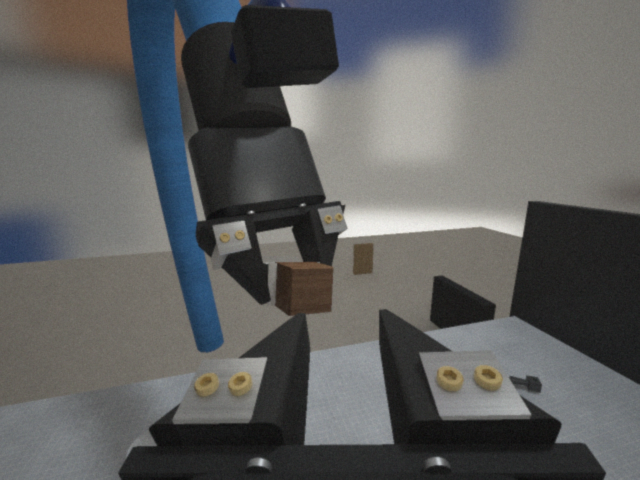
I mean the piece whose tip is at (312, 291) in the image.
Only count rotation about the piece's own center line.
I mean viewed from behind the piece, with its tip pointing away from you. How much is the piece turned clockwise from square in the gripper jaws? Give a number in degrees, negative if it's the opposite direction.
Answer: -12
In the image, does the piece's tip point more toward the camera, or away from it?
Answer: toward
